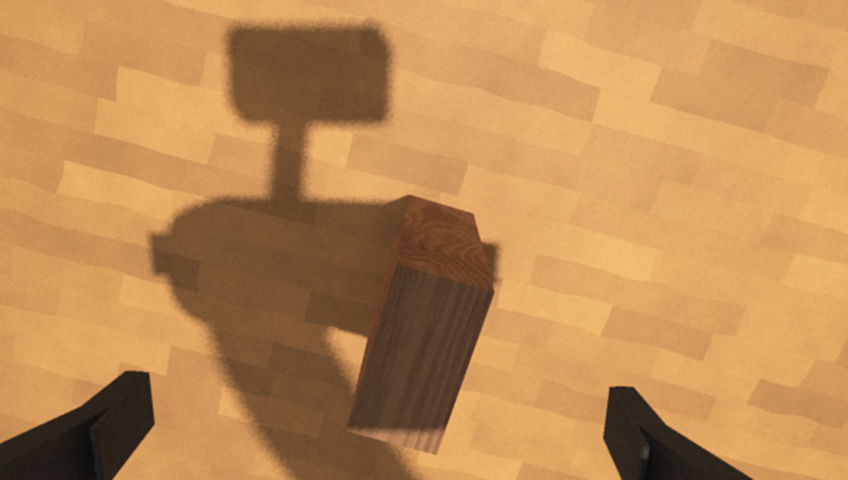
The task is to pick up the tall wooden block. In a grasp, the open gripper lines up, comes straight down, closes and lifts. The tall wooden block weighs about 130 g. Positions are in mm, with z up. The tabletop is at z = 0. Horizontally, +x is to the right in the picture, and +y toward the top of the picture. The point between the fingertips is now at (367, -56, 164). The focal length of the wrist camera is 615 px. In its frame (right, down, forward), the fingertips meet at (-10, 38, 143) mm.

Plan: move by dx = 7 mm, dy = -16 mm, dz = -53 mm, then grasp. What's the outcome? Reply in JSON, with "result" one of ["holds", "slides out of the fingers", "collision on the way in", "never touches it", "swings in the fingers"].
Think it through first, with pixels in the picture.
Open fingertips: (253, 355) and (579, 365)
Their height above the table: 111 mm
Way in: clear.
Between the pads: nothing. They close 5 mm short of it.
Answer: {"result": "never touches it"}

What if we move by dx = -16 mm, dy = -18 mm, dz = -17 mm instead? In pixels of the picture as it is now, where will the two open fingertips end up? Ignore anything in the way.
(128, 424) and (522, 437)

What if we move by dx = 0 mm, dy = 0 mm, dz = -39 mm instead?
(210, 328) and (569, 339)
